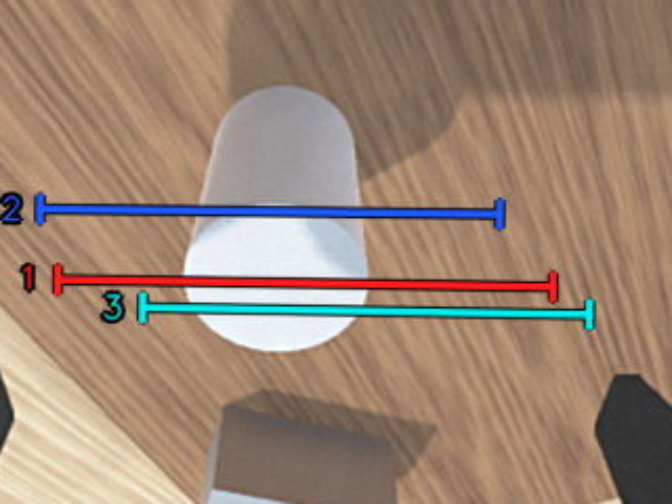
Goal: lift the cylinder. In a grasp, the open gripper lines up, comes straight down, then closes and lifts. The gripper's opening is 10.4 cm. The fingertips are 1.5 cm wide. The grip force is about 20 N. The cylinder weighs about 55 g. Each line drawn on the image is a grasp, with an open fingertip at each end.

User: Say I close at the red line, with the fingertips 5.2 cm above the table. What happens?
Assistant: It's held firmly, and lifts cleanly.
